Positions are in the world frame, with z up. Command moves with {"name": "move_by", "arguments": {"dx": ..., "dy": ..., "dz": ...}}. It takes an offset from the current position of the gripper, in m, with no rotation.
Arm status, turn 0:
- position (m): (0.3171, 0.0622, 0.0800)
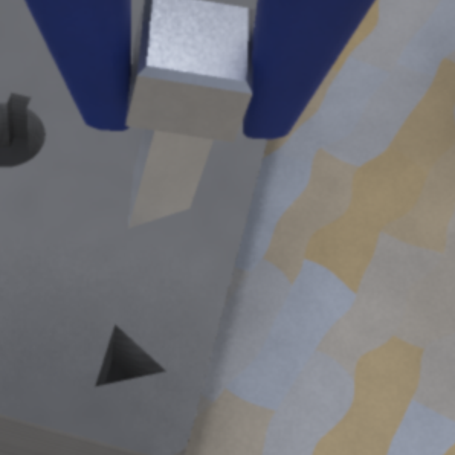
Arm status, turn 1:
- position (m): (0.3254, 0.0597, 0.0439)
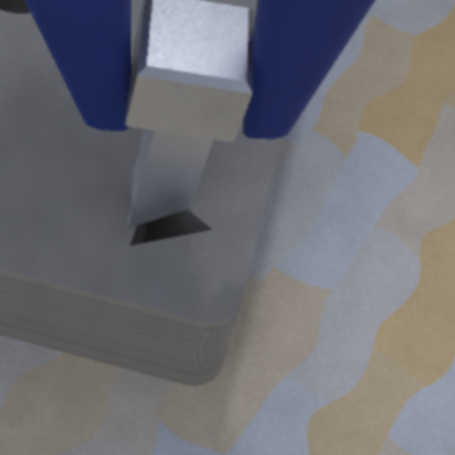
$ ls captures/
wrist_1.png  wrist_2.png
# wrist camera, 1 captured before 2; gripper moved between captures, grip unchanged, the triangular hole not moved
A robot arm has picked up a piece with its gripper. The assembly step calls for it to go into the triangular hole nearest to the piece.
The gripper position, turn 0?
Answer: (0.3171, 0.0622, 0.0800)
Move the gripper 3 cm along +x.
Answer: {"name": "move_by", "arguments": {"dx": 0.0300, "dy": 0.0000, "dz": 0.0000}}
